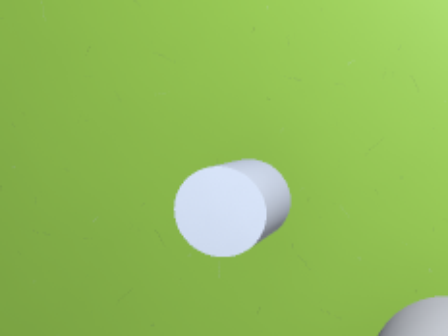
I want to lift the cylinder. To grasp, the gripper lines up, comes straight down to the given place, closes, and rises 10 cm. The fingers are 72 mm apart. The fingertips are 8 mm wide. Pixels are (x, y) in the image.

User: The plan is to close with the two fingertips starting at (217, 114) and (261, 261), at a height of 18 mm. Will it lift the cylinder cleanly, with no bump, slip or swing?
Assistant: Yes.
